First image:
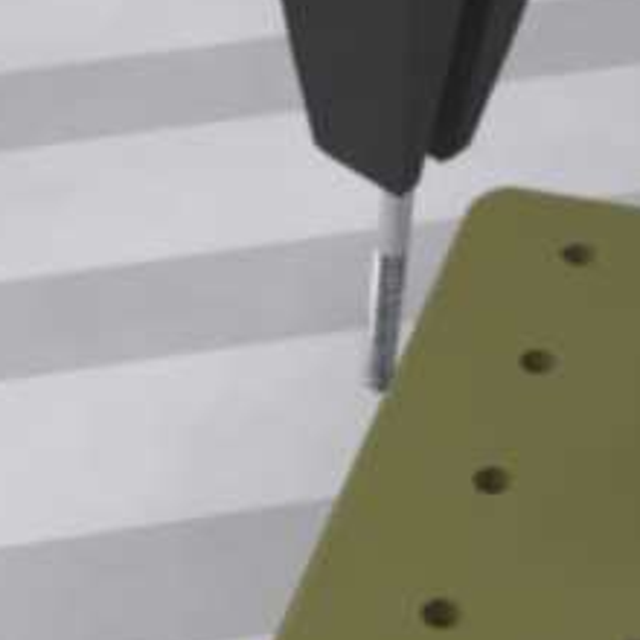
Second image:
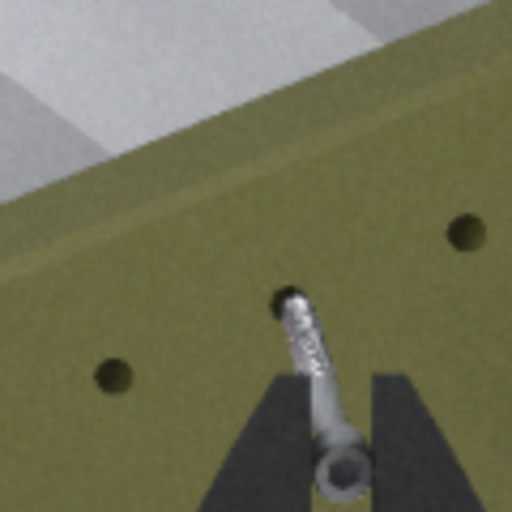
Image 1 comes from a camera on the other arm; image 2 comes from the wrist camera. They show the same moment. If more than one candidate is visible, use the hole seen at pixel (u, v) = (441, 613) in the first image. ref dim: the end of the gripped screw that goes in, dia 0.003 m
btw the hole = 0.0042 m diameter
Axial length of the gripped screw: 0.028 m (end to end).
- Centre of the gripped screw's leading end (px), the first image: [377, 386]
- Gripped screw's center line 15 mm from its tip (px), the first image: [392, 246]
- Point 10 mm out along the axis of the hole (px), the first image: [444, 542]
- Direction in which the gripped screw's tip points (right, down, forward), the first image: [-0.05, 0.75, 0.66]
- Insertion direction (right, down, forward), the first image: [0.05, 0.67, 0.74]
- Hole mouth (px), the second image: [289, 305]
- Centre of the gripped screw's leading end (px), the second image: [298, 312]
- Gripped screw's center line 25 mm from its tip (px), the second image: [339, 454]
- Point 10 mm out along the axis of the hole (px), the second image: [286, 348]
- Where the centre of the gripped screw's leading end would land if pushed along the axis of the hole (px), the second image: [304, 215]
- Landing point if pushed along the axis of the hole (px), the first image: [376, 560]
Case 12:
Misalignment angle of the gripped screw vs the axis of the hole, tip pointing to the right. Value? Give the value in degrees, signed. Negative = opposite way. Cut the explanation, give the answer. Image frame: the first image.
-5
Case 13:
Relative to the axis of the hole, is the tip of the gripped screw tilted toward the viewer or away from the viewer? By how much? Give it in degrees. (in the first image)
Toward, 7°
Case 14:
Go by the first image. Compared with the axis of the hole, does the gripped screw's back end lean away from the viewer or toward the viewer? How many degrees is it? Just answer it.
Away, 7°
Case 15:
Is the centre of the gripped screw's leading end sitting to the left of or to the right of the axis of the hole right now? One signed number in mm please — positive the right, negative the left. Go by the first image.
-6.6
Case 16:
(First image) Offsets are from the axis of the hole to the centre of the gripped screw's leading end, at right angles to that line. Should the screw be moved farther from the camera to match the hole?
No
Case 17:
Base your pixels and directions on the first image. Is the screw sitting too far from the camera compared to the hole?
Yes
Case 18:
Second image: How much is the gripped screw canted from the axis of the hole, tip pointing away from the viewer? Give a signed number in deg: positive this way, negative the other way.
+1
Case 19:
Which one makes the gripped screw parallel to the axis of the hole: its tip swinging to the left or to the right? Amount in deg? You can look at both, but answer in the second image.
Right, 8°
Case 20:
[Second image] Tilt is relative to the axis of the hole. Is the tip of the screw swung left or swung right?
It's swung left.
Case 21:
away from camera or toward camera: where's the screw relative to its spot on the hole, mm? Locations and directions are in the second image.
toward camera, 9.7 mm
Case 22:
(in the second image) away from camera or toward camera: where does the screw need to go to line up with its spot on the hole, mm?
away from camera, 9.7 mm
